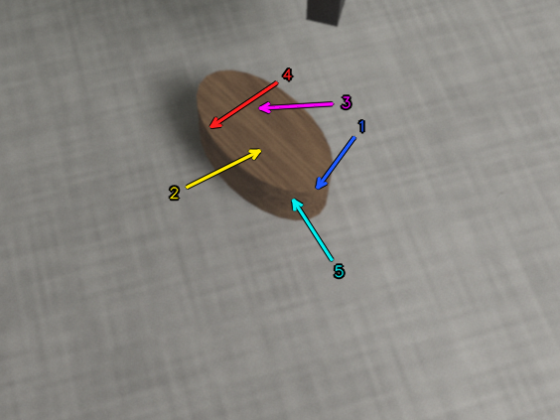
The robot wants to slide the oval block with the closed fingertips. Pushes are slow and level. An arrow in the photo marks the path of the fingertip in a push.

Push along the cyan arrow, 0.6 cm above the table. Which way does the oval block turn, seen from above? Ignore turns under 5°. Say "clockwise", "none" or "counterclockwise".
none
